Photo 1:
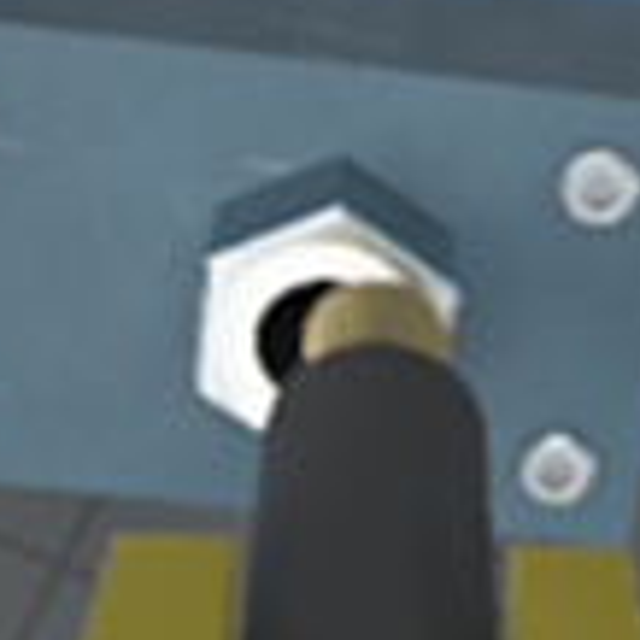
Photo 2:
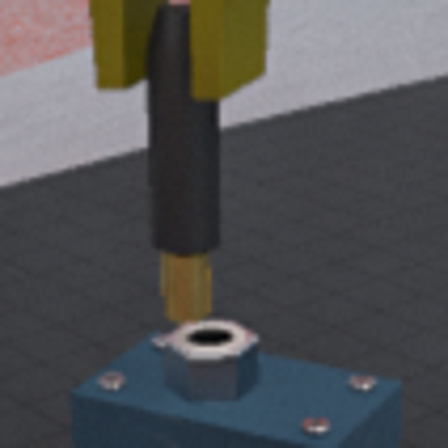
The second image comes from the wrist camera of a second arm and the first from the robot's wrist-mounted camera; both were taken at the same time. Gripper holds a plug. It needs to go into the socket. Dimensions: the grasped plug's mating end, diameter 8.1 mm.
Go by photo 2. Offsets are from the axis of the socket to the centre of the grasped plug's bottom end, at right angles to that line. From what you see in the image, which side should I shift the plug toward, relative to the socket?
The right

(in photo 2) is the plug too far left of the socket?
yes

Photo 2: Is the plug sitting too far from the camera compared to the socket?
No

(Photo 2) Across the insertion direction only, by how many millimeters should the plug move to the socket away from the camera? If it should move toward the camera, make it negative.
+1.0 mm
